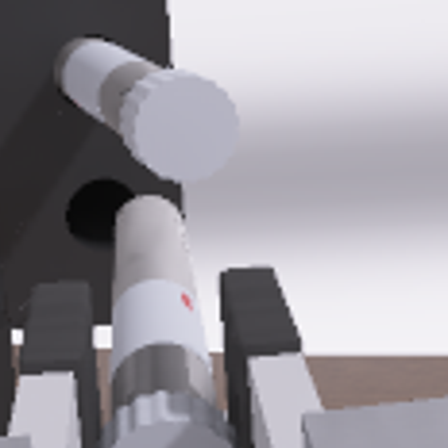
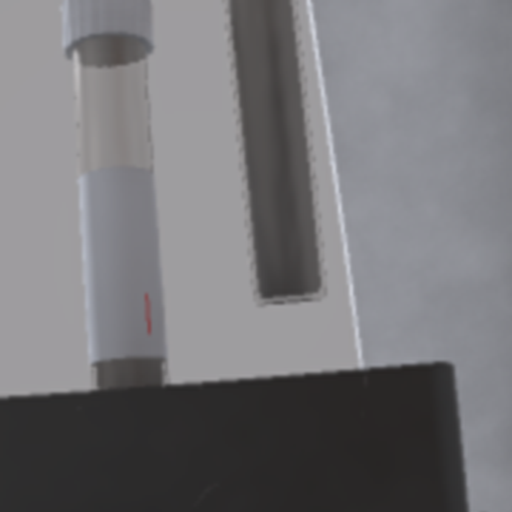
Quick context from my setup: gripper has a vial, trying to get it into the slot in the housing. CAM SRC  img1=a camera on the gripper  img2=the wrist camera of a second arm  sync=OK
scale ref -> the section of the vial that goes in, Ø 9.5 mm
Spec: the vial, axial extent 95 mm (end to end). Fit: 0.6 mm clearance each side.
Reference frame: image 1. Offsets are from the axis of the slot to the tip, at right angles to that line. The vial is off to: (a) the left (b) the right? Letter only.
b
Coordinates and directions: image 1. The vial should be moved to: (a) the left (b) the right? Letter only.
a
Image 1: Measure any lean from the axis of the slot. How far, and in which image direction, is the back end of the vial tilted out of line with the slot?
12° to the left
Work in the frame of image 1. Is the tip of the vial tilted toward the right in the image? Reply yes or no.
yes
